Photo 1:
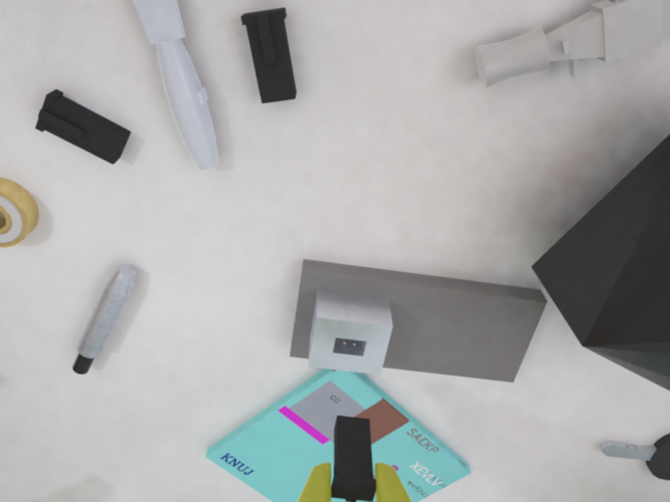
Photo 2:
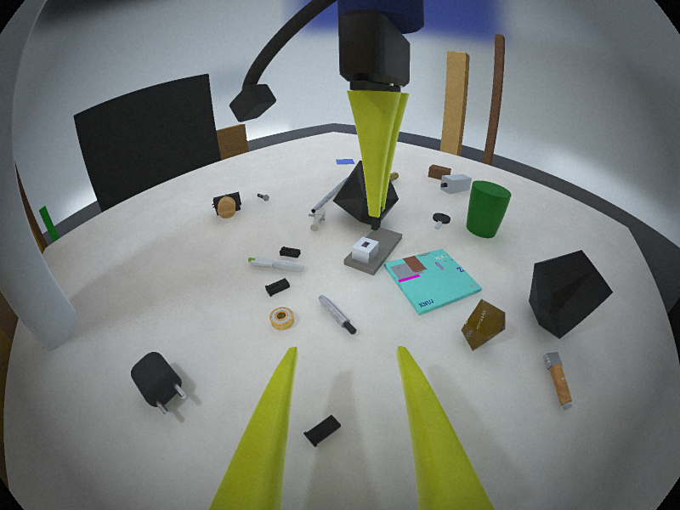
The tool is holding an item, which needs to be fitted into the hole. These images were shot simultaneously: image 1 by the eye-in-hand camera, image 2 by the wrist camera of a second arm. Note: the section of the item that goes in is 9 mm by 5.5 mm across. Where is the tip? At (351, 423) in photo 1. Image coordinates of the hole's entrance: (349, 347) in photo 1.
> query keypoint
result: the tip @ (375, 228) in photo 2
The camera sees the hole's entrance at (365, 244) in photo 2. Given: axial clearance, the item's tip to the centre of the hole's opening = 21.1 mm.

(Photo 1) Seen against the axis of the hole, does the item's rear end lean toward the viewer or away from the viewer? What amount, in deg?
0 degrees
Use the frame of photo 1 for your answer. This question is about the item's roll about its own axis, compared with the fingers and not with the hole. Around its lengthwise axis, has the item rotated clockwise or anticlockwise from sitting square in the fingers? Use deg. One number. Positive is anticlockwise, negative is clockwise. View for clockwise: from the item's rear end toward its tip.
-9
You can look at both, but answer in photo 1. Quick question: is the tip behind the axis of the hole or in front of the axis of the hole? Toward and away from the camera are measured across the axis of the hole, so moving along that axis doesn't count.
behind
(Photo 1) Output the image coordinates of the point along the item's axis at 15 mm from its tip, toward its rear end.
(353, 469)
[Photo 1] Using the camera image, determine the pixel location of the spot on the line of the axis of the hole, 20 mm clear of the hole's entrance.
(351, 395)
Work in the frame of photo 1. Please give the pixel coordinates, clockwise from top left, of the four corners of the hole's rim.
(335, 337), (366, 341), (363, 356), (332, 352)
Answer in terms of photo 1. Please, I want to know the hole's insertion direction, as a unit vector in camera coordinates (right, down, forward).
[0.00, -0.50, 0.86]
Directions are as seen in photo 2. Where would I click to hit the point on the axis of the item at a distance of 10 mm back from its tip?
(376, 219)
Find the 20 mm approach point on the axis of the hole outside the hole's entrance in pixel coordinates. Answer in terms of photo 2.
(366, 227)
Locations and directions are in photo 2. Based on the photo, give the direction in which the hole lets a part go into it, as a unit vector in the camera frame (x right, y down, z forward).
[0.02, 0.80, 0.60]
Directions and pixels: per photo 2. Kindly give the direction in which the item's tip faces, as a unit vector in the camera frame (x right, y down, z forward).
[0.02, 0.80, 0.60]
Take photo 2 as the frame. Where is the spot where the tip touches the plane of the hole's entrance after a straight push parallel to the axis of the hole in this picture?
(374, 246)
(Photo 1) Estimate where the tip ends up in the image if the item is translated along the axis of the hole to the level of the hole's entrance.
(349, 370)
